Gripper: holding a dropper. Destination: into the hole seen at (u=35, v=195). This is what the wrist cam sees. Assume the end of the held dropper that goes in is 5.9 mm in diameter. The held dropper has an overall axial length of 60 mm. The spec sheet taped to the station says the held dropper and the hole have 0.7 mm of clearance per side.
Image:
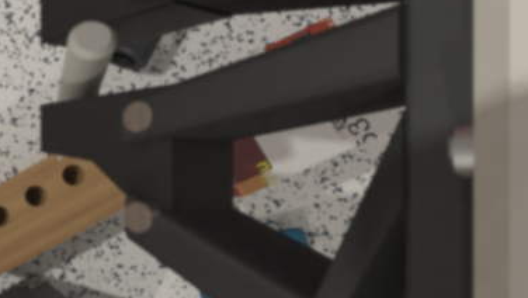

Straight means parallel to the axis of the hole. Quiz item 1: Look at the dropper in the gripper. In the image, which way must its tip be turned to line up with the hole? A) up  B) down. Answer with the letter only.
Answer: A
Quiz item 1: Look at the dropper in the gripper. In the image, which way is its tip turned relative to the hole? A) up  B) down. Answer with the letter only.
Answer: B
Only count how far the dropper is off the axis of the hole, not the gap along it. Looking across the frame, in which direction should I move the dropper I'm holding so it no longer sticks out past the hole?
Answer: To the left.
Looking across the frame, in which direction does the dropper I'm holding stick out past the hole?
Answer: To the right.
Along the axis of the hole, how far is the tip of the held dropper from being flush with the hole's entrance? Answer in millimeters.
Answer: Can't tell exactly when looking along the axis: about 15 to 34 mm. A side view would settle it.
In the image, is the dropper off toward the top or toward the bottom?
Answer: Top
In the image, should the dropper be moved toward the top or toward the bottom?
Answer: Bottom
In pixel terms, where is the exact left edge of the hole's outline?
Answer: x=24, y=196
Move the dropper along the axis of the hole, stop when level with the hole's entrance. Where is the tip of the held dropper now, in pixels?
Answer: x=39, y=166
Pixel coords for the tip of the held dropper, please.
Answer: x=60, y=159
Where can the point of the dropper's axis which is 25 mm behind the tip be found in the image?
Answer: x=69, y=122
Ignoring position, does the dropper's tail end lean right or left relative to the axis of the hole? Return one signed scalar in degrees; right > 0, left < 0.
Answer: -6
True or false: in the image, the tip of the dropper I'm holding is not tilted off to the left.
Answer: True
